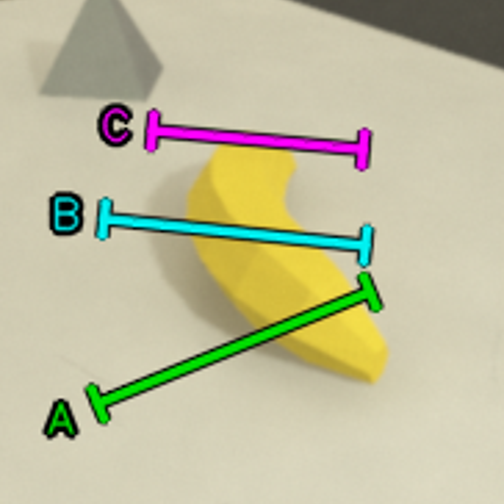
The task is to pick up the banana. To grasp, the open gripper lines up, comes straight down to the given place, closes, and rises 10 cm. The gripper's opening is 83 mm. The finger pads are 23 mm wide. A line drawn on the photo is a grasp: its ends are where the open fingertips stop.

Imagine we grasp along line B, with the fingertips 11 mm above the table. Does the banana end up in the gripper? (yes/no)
yes
